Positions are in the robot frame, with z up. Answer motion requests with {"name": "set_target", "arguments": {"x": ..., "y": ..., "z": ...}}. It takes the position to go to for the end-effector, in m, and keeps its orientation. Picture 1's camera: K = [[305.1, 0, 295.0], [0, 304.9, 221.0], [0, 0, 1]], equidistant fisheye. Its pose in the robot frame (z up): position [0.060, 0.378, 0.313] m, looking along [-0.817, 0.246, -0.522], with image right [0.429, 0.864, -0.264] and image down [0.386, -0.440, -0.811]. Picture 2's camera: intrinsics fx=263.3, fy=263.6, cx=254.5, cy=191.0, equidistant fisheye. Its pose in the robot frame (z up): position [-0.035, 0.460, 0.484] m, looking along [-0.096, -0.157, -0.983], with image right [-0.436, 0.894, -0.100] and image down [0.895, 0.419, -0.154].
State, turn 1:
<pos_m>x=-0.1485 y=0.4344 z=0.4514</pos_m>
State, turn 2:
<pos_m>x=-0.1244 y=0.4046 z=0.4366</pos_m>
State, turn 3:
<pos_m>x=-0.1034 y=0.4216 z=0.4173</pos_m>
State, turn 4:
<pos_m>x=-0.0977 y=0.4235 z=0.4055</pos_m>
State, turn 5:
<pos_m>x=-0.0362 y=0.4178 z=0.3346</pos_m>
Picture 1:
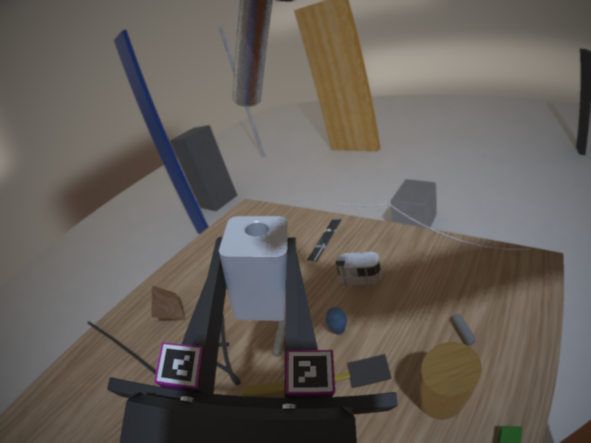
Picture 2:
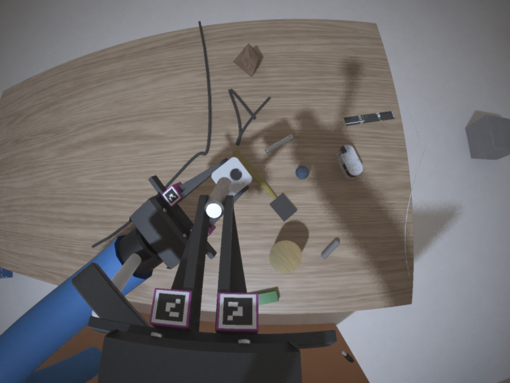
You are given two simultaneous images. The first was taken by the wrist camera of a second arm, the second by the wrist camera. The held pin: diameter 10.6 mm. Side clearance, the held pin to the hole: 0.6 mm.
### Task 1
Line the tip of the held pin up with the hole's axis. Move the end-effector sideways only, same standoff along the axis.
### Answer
{"name": "set_target", "arguments": {"x": -0.0447, "y": 0.4211, "z": 0.3351}}

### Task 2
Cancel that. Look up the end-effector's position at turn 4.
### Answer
x=-0.0977 y=0.4235 z=0.4055

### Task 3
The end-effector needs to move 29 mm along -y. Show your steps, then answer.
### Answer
Now at x=-0.0362 y=0.4178 z=0.3346
Move by x=0.0000 y=-0.0290 z=0.0000
x: -0.0362 + 0.0000 = -0.0362
y: 0.4178 - 0.0290 = 0.3888
z: 0.3346 + 0.0000 = 0.3346
Answer: {"name": "set_target", "arguments": {"x": -0.0362, "y": 0.3888, "z": 0.3346}}
